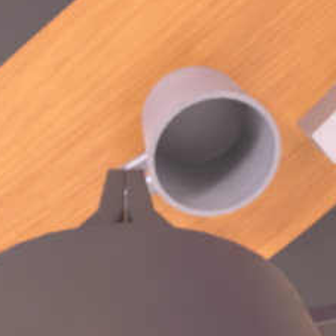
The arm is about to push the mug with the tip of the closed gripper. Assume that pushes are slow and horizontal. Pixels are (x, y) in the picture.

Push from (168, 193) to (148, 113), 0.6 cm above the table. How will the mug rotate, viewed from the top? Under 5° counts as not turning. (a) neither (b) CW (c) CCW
b
